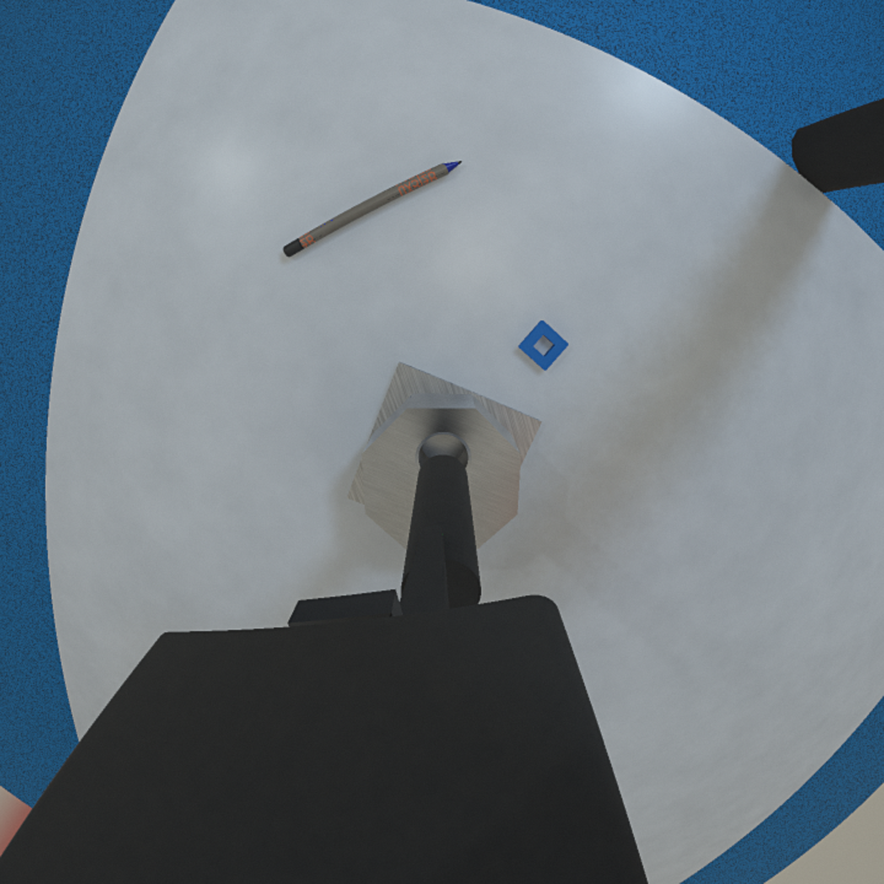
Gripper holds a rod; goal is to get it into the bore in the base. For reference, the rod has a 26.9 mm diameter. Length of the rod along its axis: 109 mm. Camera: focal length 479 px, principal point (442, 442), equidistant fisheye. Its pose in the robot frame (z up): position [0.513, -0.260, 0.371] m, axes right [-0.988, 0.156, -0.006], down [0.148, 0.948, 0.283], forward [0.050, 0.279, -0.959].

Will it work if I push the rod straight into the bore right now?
Yes. It's lined up and straight, so push it straight in.

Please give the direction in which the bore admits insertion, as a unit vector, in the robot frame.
[0.00, 0.00, -1.00]

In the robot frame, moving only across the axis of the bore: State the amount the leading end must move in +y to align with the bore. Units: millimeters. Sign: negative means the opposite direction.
-0.3

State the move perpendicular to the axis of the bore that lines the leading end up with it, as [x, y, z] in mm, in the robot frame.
[-0.3, -0.3, 0.0]

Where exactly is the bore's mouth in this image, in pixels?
(443, 459)

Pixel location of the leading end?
(442, 478)

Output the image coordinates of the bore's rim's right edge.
(468, 459)

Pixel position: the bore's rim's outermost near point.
(443, 435)

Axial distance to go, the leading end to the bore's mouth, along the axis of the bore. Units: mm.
31.0 mm

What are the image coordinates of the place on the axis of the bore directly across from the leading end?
(443, 477)

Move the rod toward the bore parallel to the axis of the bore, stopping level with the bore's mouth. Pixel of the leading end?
(442, 460)

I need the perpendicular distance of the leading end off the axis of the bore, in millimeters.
0.4 mm
